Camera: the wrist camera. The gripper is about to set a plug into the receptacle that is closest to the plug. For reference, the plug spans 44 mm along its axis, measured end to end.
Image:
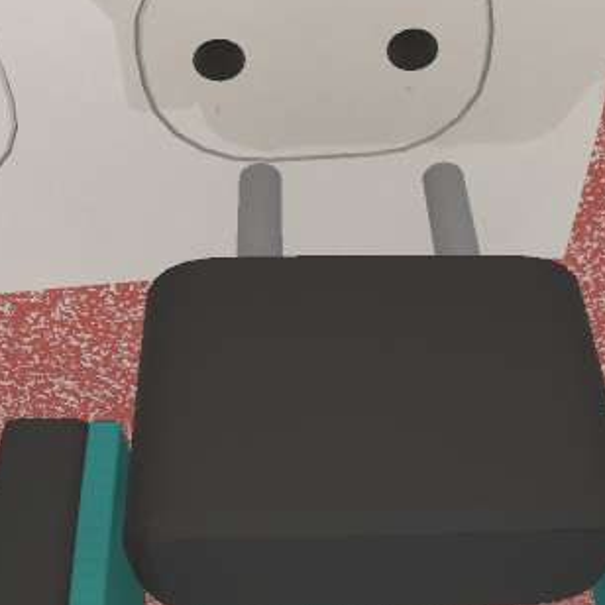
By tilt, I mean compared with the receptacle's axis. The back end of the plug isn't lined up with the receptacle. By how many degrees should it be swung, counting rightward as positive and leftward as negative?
+2°

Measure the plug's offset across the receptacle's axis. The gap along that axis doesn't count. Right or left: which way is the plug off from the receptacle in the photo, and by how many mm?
Right, 2 mm

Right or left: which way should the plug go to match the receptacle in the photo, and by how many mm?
Left, 2 mm

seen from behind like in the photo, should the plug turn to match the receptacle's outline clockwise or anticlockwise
anticlockwise

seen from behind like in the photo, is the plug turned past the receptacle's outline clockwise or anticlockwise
clockwise

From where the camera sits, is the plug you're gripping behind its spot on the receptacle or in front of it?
Behind

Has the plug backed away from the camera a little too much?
Yes

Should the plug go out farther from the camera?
No
